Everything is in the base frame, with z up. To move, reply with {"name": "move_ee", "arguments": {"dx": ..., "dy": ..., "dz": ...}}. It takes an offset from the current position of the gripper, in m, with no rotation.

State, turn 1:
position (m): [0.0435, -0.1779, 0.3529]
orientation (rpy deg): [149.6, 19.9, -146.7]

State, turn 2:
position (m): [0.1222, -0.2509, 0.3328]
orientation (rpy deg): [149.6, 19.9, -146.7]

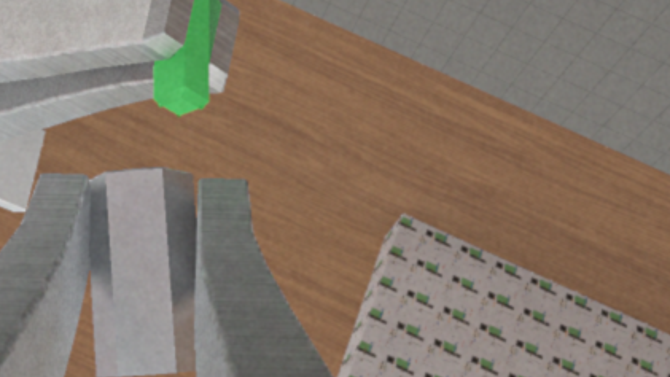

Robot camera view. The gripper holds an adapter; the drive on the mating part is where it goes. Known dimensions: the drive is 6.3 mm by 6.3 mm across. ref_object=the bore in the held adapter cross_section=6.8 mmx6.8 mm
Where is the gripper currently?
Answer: [0.1222, -0.2509, 0.3328]
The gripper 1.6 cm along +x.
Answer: {"name": "move_ee", "arguments": {"dx": 0.0160, "dy": 0.0000, "dz": 0.0000}}
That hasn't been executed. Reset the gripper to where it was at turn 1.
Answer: {"name": "move_ee", "arguments": {"dx": -0.0787, "dy": 0.0730, "dz": 0.0201}}
